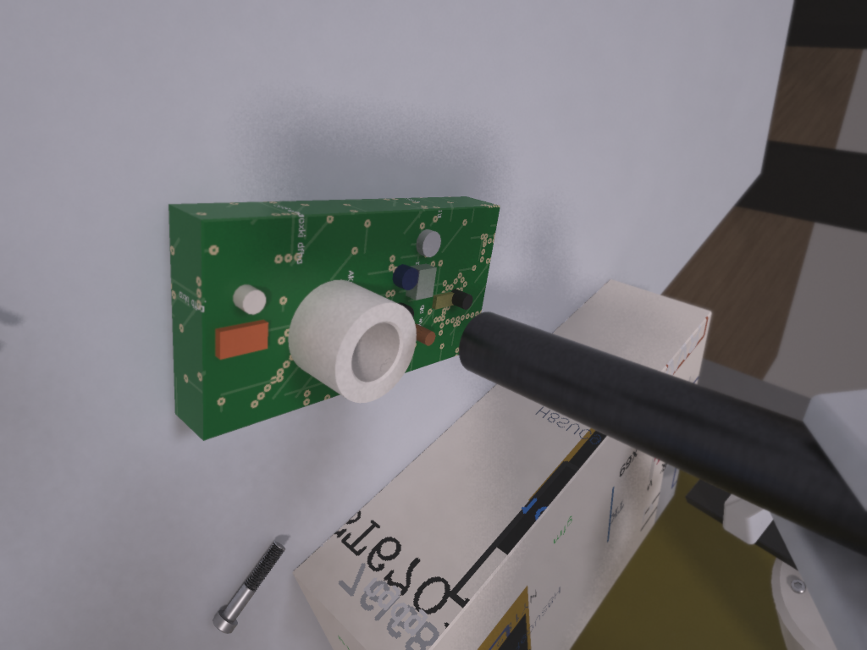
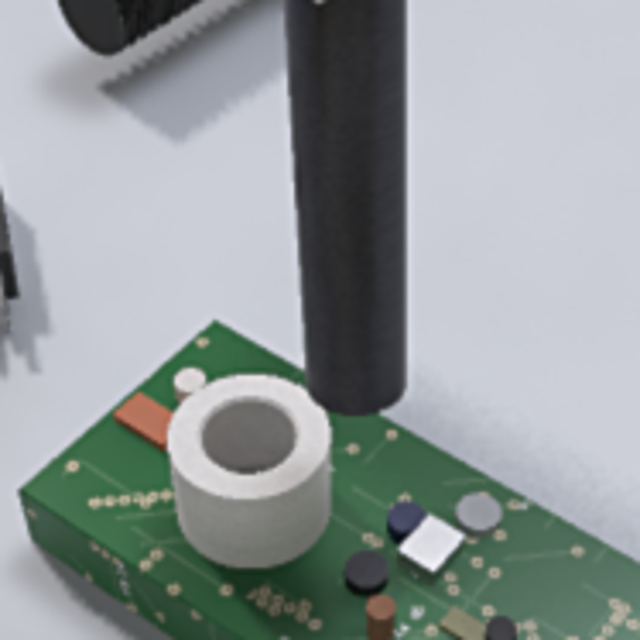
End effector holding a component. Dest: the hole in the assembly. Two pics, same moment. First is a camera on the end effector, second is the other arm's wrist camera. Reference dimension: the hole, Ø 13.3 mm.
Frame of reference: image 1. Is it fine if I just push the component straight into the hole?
No. Tilt the component's tail end 8° farther from the camera, pivoting on its tip. Move the component 12 mm down in the image and 10 mm closer to the camera. Then guide it straight in.
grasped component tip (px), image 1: [481, 342]
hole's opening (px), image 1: [378, 353]
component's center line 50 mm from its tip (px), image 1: [727, 442]
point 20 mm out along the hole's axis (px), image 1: [449, 393]
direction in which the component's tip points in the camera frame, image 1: [-0.66, -0.27, 0.70]
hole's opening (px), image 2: [248, 434]
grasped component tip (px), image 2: [356, 383]
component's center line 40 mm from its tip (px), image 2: [348, 102]
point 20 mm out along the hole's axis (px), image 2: [241, 332]
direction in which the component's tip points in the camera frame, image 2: [0.02, 0.74, 0.68]
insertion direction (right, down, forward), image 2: [-0.01, 0.64, 0.77]
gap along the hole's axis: 15 mm
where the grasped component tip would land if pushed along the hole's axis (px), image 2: [355, 459]
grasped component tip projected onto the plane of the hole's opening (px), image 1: [428, 317]
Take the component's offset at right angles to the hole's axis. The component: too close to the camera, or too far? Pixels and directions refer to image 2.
Too close
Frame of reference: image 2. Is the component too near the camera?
Yes
